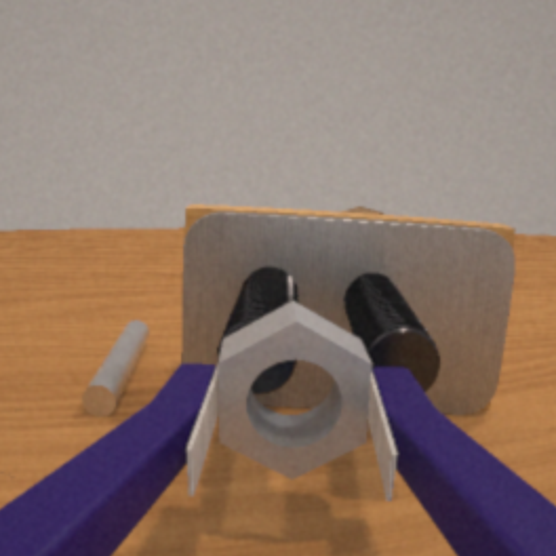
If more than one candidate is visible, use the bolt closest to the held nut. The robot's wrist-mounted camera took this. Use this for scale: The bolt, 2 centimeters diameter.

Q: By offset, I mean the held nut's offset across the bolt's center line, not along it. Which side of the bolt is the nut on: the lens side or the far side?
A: the far side

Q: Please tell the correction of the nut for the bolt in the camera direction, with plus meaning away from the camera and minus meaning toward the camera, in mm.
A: -2 mm

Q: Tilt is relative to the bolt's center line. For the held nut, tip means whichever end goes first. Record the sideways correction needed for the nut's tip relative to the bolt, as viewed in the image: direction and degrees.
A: Right, 3°

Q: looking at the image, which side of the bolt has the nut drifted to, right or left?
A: right

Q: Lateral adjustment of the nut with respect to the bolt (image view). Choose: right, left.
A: Left

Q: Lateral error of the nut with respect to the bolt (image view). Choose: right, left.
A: Right
